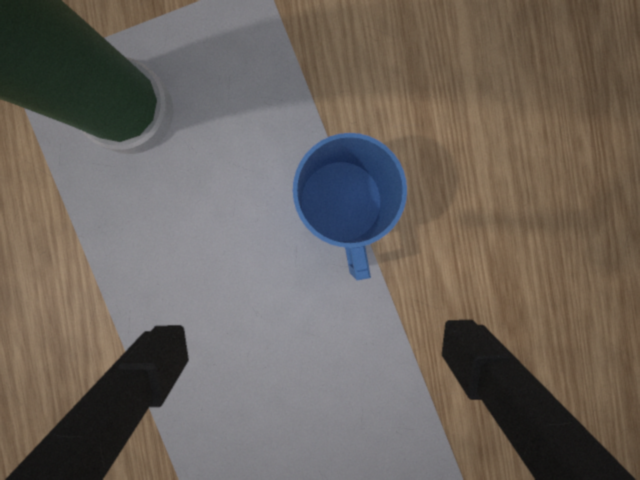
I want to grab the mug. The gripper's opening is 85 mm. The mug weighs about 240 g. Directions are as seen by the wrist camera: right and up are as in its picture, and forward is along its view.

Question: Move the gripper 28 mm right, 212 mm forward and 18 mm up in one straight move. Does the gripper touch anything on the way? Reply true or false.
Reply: false

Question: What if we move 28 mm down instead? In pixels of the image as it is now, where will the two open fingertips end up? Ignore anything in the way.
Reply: (187, 427) and (442, 421)

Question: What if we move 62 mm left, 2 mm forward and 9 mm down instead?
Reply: (6, 368) and (259, 363)

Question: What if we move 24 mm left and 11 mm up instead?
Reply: (114, 310) and (371, 305)

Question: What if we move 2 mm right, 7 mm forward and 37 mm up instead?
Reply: (201, 230) and (440, 227)
